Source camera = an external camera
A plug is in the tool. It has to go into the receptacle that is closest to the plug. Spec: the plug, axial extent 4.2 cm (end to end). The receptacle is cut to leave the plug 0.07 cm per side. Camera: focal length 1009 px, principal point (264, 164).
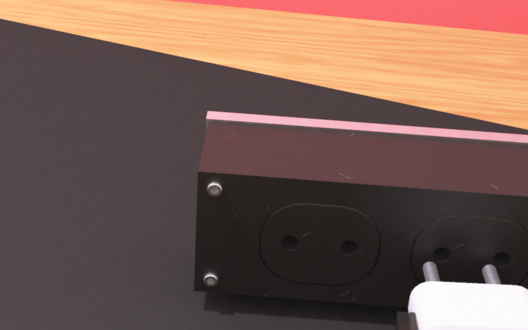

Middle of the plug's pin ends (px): (458, 267)
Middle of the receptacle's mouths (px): (471, 257)
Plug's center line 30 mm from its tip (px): (476, 327)
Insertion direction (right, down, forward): [0.05, -0.49, 0.87]
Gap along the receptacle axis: 3.1 mm
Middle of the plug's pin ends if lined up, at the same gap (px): (472, 262)
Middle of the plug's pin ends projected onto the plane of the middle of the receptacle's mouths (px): (457, 262)
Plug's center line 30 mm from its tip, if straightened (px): (471, 327)

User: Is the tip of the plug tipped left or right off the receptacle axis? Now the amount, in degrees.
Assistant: Left, 2.7 degrees

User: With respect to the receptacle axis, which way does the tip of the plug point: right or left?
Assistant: Left

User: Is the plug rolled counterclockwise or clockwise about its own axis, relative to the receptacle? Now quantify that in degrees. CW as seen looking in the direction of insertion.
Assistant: 0.0 degrees

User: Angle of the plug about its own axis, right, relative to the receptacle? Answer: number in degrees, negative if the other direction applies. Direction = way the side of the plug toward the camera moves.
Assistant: 0.0

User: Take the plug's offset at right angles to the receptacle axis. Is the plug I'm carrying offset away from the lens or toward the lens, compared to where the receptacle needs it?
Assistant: It's offset away from the lens.

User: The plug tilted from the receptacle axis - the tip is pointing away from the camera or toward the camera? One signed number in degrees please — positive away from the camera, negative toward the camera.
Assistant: -0.9
